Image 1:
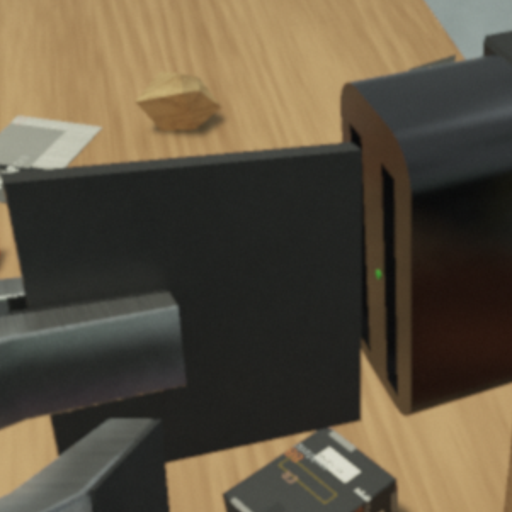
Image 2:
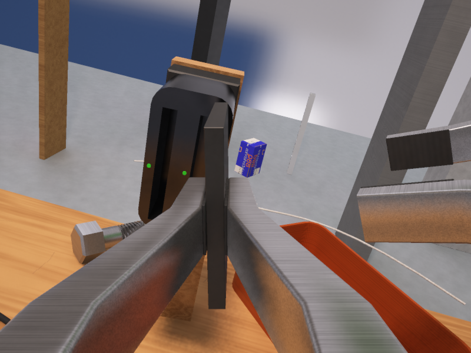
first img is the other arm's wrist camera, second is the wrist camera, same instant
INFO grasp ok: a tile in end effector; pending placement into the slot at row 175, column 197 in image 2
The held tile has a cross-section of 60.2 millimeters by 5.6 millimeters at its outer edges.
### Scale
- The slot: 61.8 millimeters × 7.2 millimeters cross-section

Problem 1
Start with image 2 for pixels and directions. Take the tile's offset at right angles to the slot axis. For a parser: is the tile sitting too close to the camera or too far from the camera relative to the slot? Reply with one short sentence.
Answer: It is too close to the camera.
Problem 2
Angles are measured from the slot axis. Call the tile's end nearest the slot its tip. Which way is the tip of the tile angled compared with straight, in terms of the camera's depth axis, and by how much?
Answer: Away from the camera, 7°
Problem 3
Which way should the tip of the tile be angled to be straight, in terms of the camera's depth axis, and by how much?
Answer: Toward the camera, 7°
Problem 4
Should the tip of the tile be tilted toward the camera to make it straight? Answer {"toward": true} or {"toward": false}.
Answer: {"toward": true}
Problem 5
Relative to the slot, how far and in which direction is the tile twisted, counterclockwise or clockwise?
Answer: It's twisted 12° counterclockwise.
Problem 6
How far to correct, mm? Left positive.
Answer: 11.0 mm
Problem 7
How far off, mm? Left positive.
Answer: -11.0 mm
